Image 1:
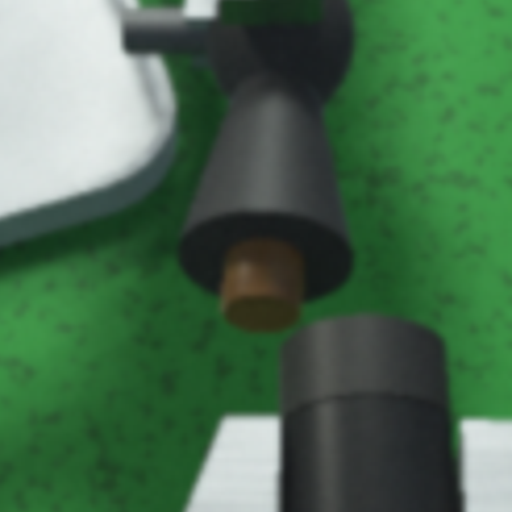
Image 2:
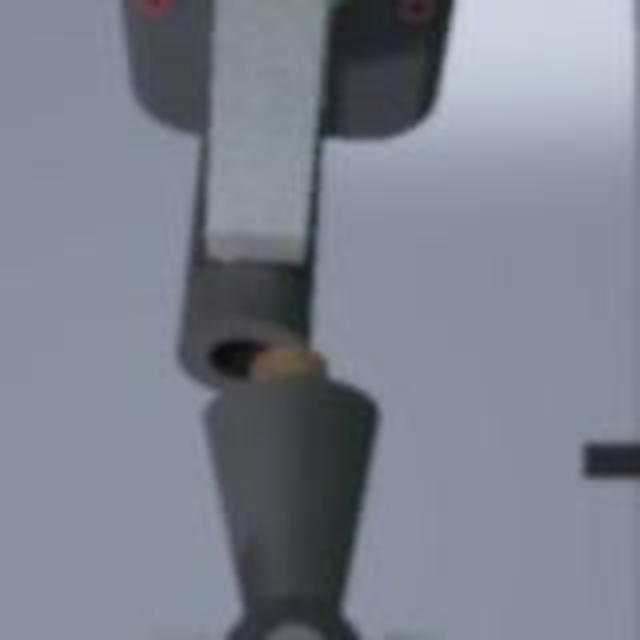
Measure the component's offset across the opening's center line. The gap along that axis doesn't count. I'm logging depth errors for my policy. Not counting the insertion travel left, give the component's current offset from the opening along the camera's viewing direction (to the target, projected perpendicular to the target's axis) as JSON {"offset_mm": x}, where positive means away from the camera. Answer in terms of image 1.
{"offset_mm": 5.2}
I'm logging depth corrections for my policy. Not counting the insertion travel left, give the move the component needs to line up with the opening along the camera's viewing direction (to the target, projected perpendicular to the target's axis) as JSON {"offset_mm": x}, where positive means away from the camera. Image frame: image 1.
{"offset_mm": -5.2}
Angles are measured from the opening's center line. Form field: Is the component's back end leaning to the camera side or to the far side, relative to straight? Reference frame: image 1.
The back end leans 4° to the far side.
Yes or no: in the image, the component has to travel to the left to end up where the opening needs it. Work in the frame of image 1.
No
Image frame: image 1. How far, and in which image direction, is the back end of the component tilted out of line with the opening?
4° to the right
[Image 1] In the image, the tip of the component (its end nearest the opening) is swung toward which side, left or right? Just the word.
left
